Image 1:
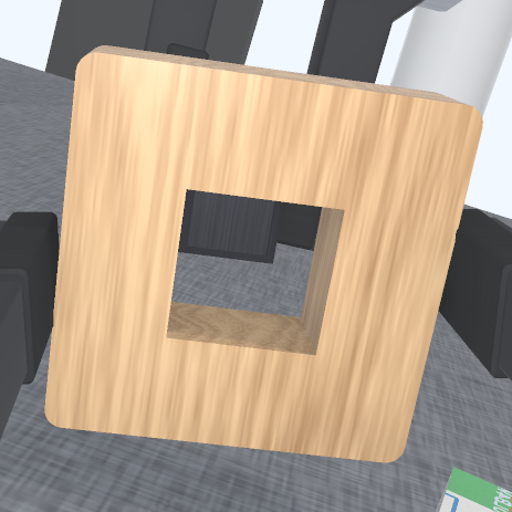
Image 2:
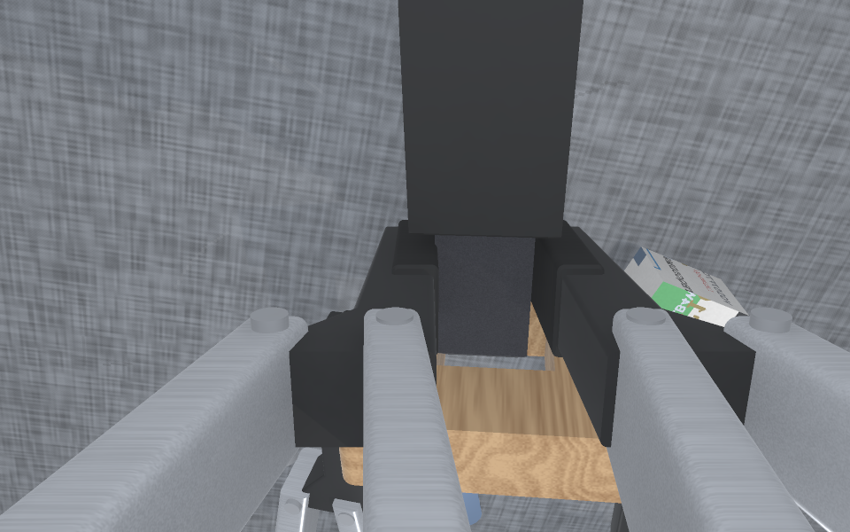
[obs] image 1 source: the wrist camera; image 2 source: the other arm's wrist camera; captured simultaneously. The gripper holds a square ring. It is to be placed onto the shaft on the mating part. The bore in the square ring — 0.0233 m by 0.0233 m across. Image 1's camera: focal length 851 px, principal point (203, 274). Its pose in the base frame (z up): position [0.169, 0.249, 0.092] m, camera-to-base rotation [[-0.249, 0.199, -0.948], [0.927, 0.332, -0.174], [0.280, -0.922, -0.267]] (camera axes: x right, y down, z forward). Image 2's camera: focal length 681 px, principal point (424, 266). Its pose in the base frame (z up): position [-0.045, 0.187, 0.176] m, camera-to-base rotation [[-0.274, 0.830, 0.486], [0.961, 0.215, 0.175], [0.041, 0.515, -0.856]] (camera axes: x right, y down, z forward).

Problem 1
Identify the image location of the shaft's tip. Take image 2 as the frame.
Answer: (483, 334)

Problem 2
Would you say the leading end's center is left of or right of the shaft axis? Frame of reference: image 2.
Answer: Right

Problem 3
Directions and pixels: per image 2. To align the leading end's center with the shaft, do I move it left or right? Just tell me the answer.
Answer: Left

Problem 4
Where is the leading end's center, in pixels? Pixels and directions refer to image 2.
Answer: (496, 331)

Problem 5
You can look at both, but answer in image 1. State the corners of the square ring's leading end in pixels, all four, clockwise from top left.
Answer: (88, 42), (452, 94), (378, 417), (56, 381)

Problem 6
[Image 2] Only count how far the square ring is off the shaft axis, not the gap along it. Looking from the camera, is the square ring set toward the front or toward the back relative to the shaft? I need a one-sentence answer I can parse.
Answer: It is set toward the back.

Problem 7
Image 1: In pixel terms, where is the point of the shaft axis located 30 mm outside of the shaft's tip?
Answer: (247, 268)

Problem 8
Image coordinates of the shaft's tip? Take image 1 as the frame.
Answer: (232, 213)

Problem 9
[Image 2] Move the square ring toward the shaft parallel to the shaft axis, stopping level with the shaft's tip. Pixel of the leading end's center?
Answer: (496, 321)

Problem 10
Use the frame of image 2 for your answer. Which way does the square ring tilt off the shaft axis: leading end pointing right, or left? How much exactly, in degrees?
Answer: 0°

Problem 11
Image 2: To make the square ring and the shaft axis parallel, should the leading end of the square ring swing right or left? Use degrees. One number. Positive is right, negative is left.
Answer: 0

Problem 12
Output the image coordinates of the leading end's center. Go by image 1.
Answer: (244, 244)

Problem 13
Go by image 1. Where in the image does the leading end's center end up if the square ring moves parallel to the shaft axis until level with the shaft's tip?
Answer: (243, 240)

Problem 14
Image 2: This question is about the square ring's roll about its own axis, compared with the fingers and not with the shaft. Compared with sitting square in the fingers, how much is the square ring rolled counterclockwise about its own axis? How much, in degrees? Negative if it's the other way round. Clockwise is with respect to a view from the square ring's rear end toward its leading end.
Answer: -8

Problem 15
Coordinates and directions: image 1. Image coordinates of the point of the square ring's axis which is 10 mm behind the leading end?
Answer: (250, 262)

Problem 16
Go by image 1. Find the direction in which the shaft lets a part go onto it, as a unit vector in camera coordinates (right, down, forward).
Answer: [-0.03, -0.32, 0.95]

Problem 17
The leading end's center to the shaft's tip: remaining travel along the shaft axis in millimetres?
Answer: 2.5 mm

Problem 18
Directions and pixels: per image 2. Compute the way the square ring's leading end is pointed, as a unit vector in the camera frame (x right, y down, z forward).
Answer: [-0.03, -0.84, -0.54]

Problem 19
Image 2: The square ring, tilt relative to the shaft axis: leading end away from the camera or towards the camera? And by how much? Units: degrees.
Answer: 0°

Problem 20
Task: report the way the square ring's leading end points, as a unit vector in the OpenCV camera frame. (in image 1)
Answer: [-0.03, -0.32, 0.95]

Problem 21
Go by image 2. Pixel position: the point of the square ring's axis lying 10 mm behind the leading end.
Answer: (494, 367)

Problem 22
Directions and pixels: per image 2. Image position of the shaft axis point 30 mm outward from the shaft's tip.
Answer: (480, 438)
